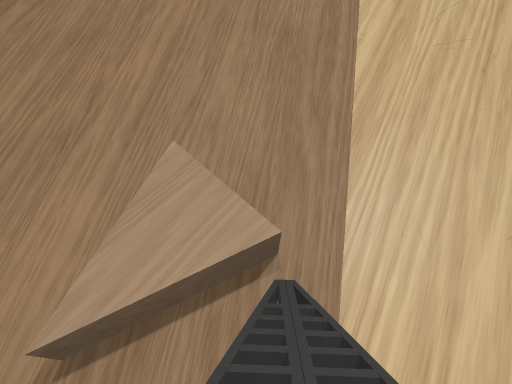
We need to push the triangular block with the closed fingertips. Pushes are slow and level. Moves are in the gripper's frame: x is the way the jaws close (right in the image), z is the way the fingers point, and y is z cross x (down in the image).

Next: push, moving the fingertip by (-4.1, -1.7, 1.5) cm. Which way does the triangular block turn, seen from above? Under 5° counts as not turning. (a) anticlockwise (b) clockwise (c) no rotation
a

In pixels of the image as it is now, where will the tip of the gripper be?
(184, 226)
